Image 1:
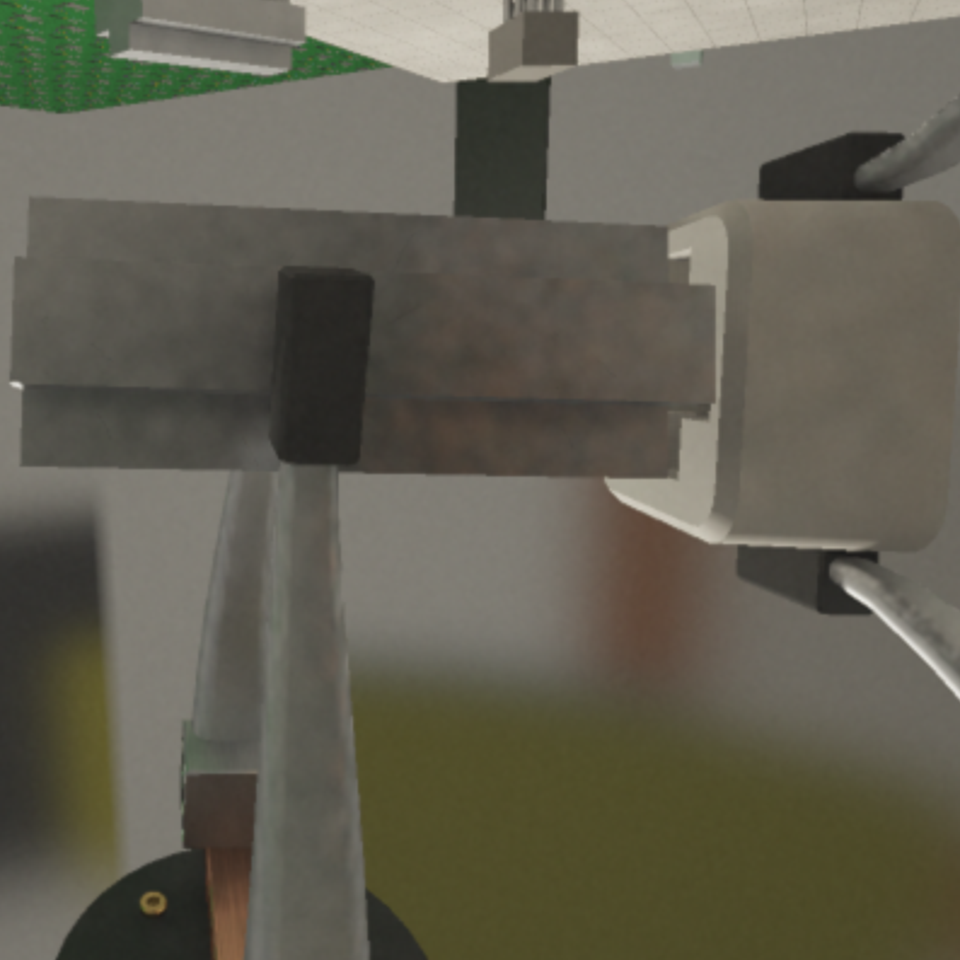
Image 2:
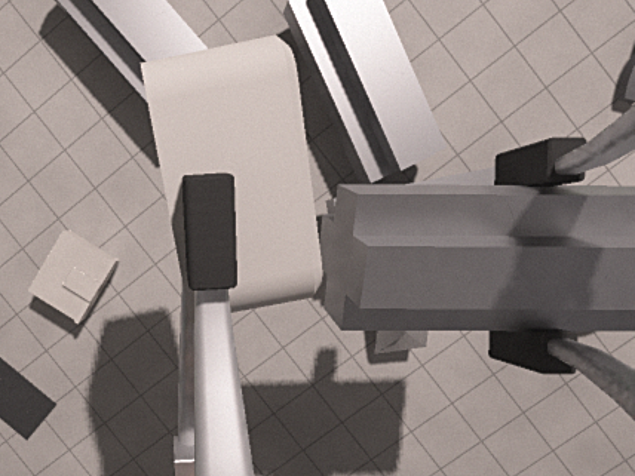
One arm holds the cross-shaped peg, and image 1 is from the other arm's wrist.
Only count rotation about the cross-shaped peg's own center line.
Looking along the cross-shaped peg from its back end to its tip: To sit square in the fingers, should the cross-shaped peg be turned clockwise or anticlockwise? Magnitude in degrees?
Clockwise, 16°
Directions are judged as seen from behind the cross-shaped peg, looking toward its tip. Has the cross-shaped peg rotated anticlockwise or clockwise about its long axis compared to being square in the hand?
Anticlockwise
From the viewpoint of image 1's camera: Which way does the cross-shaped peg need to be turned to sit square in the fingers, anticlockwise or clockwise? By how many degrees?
Clockwise, 16°
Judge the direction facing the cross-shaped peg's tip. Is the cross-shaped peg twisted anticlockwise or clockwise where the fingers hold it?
Clockwise
